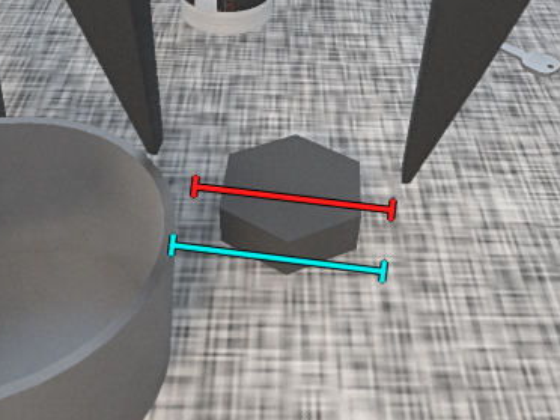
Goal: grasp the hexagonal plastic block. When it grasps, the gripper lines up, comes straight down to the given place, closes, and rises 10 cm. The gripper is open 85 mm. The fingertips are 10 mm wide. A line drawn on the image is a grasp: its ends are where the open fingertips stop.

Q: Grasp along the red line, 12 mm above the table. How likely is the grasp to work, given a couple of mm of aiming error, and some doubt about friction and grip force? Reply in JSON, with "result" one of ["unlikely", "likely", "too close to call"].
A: {"result": "likely"}
